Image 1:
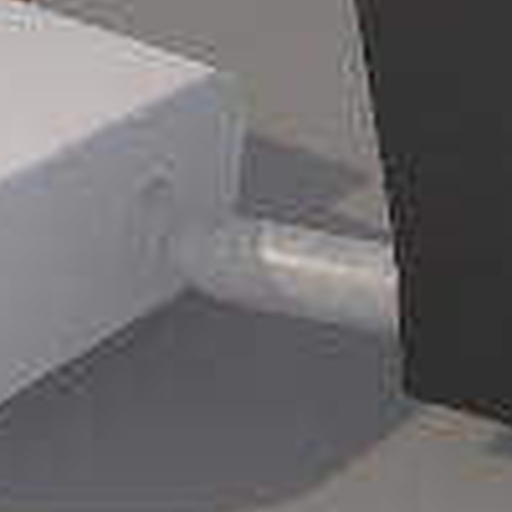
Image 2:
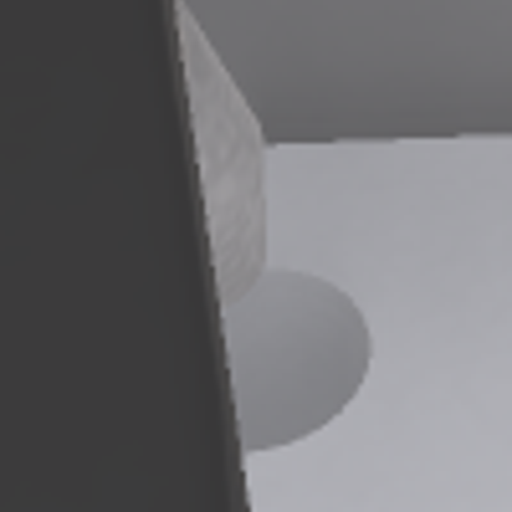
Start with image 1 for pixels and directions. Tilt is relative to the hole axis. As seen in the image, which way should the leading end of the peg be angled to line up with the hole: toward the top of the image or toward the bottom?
top
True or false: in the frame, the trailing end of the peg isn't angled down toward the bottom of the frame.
True
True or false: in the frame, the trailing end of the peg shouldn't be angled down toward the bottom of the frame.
False
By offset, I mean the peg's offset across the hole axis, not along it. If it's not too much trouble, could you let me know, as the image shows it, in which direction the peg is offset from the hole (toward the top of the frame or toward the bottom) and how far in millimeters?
Toward the bottom of the frame, 1 mm
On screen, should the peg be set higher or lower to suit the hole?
higher
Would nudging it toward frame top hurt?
No
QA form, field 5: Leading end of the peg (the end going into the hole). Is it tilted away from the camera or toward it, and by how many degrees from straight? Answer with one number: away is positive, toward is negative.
-17°
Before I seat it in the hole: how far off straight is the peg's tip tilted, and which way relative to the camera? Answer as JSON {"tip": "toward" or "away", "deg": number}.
{"tip": "toward", "deg": 17}
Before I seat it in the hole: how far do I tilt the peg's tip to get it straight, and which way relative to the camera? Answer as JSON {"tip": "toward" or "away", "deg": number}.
{"tip": "away", "deg": 17}
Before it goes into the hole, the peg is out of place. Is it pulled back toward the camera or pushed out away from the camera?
Pushed out
